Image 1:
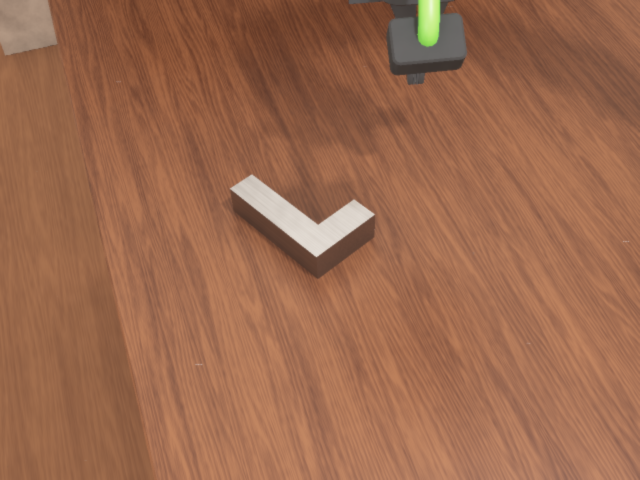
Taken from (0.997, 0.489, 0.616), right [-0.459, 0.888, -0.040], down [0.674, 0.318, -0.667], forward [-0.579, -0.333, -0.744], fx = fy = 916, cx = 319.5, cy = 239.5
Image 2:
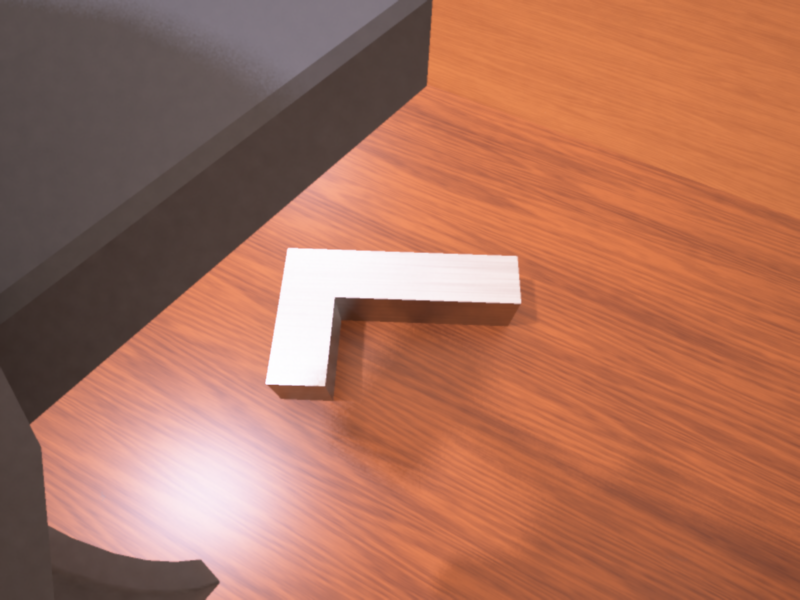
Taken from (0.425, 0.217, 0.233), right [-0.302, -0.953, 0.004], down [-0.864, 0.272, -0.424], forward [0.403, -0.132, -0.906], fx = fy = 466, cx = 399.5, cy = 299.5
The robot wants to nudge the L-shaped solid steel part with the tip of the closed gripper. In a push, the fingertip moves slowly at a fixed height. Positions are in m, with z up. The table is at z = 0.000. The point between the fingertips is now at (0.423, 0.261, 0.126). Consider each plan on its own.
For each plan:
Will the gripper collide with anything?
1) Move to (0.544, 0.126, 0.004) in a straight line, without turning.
Yes.
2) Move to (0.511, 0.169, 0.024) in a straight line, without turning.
Yes.
